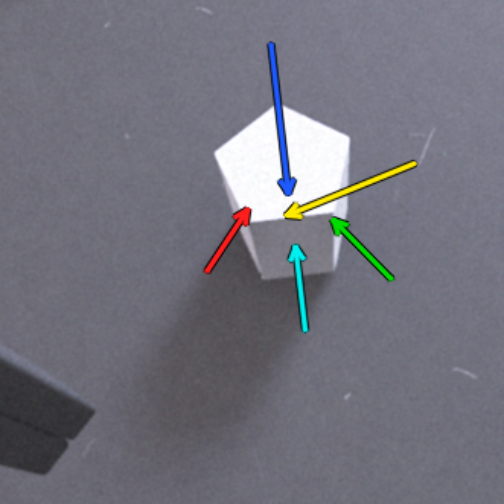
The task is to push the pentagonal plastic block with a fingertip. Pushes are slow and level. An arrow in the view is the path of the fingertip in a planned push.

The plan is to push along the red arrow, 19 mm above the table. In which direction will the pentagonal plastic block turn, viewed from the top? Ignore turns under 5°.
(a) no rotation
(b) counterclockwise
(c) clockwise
c
